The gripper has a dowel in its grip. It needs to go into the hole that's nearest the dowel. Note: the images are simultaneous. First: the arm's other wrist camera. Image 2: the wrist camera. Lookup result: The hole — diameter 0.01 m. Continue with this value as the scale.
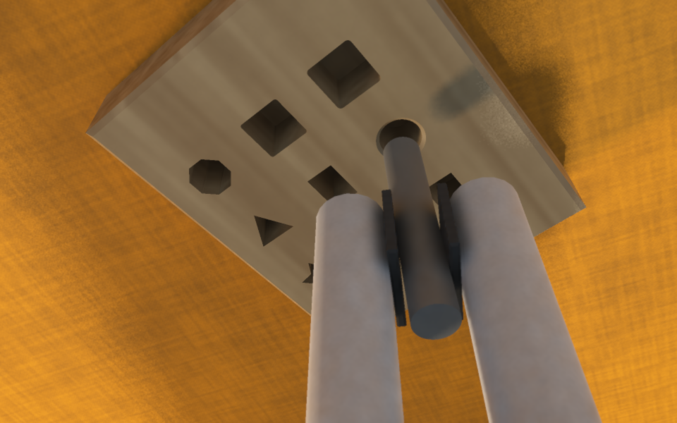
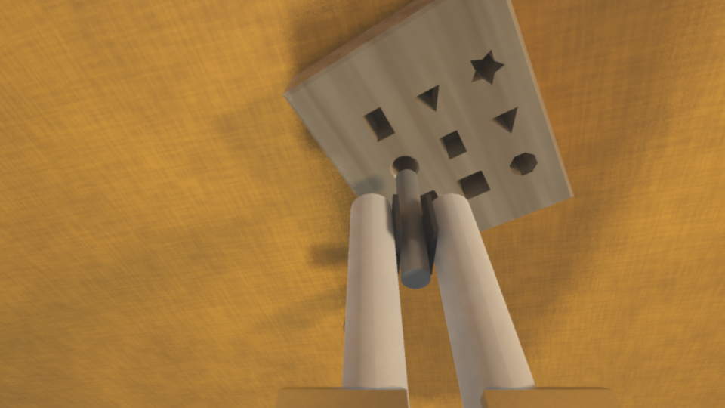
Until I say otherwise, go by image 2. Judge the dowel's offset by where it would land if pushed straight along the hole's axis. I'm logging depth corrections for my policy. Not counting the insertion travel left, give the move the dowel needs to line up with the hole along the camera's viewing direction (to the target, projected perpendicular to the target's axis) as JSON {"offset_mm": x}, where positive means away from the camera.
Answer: {"offset_mm": -0.7}
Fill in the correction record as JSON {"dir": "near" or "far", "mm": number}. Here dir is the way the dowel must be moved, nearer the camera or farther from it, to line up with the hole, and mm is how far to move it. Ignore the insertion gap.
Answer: {"dir": "near", "mm": 0.7}
